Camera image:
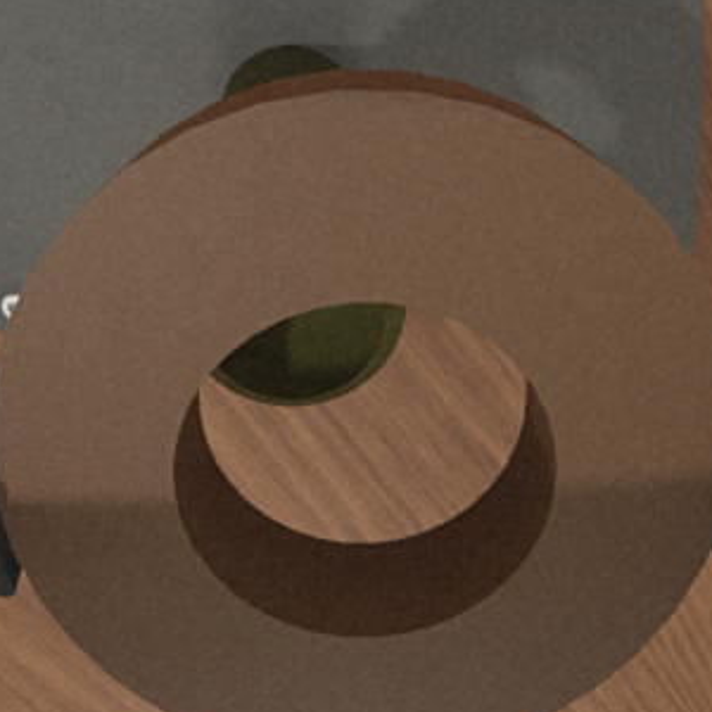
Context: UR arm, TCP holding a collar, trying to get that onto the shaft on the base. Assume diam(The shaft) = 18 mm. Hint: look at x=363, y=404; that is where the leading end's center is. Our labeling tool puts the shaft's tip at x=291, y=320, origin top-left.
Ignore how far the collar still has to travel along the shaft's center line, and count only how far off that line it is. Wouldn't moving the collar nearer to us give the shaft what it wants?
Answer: Yes

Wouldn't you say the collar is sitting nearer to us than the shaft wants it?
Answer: No

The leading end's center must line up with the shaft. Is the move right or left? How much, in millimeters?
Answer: left, 4.9 mm

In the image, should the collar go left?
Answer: Yes

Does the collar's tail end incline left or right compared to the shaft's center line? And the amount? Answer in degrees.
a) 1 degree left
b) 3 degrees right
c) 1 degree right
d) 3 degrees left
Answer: d

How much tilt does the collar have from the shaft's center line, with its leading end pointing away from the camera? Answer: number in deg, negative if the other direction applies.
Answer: 8

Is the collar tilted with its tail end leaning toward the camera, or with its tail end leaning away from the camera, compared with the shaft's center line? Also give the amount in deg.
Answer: toward, 8 degrees
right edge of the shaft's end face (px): x=384, y=313
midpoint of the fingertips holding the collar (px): x=362, y=391
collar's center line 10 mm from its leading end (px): x=364, y=470
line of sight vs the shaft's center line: 28 degrees
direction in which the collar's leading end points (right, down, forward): [0.09, -0.32, 0.94]
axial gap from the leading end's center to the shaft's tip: 6.2 mm
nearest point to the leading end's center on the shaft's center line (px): x=292, y=360
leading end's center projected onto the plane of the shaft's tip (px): x=357, y=361
